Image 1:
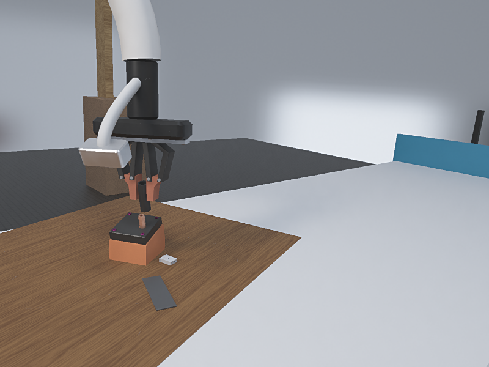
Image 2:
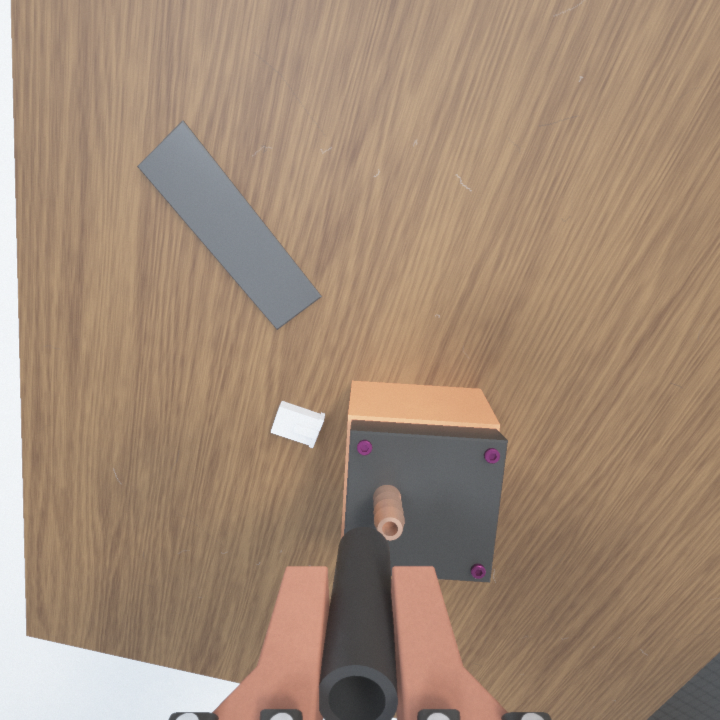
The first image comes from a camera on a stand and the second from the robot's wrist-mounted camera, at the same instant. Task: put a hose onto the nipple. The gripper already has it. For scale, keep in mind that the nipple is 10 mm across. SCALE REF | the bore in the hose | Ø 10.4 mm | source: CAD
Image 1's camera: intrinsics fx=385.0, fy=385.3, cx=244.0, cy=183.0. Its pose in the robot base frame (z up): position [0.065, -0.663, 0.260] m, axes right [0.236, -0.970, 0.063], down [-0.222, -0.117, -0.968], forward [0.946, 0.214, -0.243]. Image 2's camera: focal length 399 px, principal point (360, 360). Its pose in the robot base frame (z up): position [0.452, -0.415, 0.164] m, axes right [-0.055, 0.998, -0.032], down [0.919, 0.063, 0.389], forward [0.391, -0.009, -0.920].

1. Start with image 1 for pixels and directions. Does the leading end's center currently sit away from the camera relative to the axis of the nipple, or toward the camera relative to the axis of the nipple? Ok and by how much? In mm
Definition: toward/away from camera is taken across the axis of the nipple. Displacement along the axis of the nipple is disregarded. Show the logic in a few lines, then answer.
Image 1: leading end at (145, 209), nipple at (141, 215)
Image 2: leading end at (363, 549), nipple at (390, 528)
Let g be the gap along the axis, d the offset away from image 1's camera, and s the offset to the right in image 1
s ≈ 7.3 mm
In image 1 it looks 7.0 mm out along the axis: 0.86 g + 0.52 d = 7.0
In image 2 it looks 5.0 mm out along the axis: 0.53 g + 0.79 d + 0.31 s = 5.0
Solving: g = 10.2 mm, d = -3.4 mm
=> toward, 3.4 mm

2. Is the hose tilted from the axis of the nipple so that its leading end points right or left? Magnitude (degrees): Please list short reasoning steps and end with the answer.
Leading end at (145, 209)
30 mm back along its center line: (143, 191)
If it were straight, that would be at (143, 191)
The difference has a component of 0.4 px right
At about 0.74 px/mm, that's 0.4 / 0.74 = 0.5 mm
Its tail end leans asin(0.5 / 30) = 1° that way, so its leading end points left
=> left, 1°
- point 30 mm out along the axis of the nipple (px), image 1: (138, 197)
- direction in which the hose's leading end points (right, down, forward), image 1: [-0.02, 0.89, 0.46]
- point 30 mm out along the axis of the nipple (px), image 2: (397, 601)
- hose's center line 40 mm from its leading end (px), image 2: (357, 682)
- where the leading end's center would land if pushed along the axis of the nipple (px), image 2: (364, 529)
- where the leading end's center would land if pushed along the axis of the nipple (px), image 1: (146, 215)
